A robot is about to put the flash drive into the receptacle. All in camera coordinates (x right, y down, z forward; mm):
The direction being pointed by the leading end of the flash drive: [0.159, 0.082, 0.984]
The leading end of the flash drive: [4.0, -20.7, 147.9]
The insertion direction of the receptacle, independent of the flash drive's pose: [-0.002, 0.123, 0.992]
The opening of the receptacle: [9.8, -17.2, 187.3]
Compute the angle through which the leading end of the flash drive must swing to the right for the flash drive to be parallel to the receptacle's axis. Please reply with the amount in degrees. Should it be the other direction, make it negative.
-9.3
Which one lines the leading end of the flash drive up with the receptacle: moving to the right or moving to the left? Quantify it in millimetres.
5.8 mm right
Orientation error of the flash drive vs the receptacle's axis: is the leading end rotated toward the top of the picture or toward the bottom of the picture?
up
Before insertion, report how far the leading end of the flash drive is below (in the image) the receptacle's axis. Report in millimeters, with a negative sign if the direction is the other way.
+1.4
